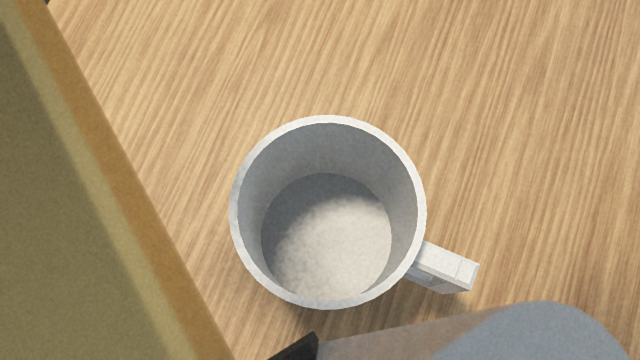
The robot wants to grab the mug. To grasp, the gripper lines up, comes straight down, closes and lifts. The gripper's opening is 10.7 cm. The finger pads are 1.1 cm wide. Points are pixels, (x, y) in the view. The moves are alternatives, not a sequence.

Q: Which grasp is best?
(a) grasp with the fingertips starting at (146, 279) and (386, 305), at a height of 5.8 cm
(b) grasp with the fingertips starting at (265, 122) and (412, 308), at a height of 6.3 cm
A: (b)
